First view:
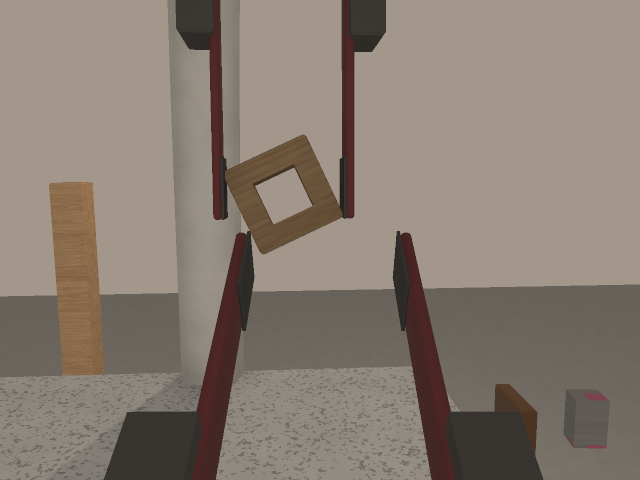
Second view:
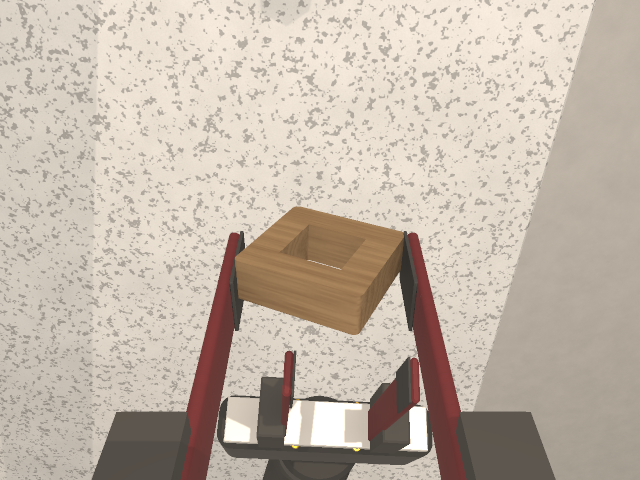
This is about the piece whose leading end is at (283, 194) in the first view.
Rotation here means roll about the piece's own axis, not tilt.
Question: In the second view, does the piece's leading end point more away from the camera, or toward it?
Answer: Away

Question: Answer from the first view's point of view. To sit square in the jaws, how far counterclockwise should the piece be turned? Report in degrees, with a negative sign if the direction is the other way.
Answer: -24.7

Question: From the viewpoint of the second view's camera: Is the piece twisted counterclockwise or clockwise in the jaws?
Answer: Clockwise

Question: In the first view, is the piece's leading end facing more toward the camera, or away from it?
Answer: Toward

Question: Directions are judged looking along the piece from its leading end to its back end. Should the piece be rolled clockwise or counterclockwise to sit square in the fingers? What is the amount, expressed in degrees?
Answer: Clockwise, 24.7°
